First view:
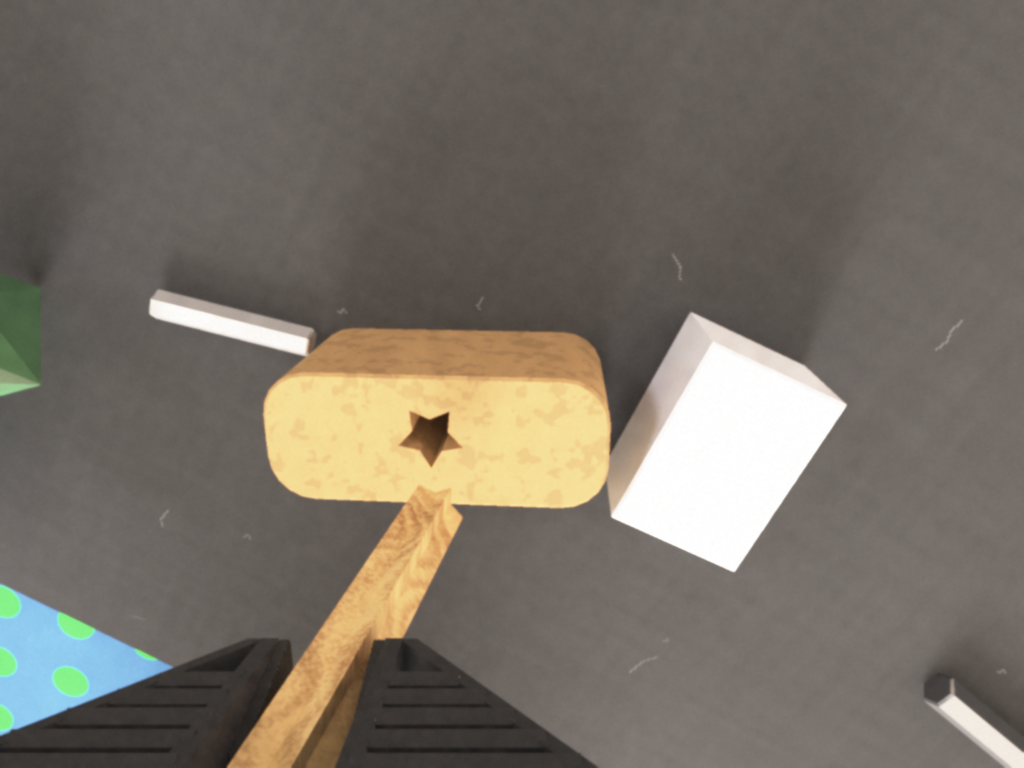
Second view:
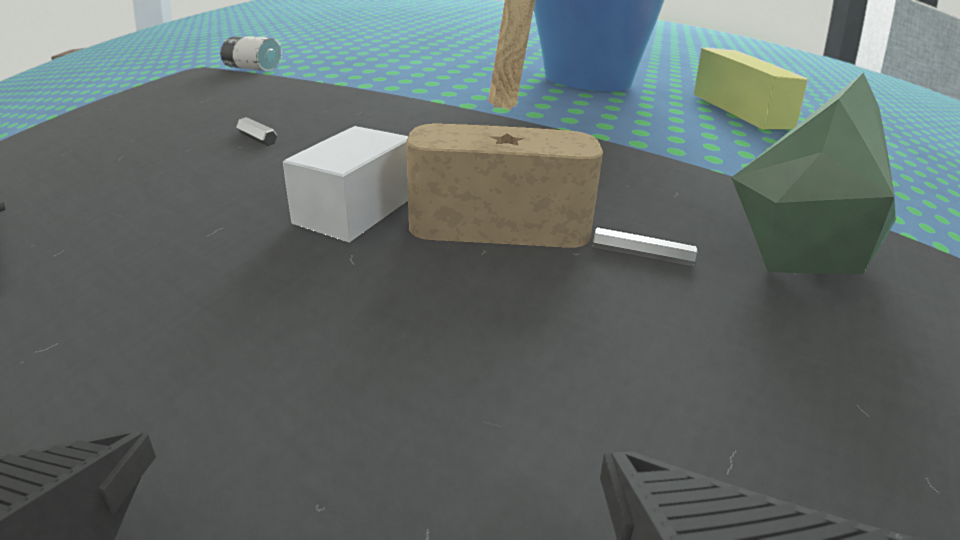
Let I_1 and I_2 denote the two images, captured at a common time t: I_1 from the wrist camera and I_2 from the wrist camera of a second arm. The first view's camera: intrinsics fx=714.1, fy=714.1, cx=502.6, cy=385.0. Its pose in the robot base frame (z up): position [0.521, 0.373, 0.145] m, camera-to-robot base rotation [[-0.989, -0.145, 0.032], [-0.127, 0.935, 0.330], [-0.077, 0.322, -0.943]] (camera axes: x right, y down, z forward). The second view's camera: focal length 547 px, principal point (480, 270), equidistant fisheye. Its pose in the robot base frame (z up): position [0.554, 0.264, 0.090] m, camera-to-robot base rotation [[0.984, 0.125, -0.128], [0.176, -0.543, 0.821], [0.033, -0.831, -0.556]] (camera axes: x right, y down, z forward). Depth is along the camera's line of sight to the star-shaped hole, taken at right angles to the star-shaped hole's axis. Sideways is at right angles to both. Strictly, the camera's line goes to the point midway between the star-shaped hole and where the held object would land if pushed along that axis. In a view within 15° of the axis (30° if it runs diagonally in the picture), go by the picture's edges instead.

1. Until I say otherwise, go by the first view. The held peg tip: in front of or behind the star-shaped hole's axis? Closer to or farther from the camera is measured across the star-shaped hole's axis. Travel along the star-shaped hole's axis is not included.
behind
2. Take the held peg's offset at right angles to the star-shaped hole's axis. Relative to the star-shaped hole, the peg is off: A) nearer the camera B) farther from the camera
B
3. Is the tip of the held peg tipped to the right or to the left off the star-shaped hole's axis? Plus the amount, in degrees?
right, 6 degrees
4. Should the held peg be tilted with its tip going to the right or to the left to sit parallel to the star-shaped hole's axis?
left
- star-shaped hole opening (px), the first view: (430, 436)
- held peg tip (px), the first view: (435, 506)
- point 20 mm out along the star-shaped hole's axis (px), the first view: (406, 489)
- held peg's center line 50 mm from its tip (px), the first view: (299, 738)
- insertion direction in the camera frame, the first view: [0.08, -0.32, 0.94]
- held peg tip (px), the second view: (502, 105)
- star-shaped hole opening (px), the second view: (507, 139)
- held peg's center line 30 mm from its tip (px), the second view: (517, 14)
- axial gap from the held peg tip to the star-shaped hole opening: 8 mm
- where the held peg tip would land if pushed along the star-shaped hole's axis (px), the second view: (500, 129)
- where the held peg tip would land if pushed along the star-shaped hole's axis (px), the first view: (443, 484)
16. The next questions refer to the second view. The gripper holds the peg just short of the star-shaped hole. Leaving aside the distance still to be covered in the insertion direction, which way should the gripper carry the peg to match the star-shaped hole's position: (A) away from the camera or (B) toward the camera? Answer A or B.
B
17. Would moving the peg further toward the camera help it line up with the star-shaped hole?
Yes
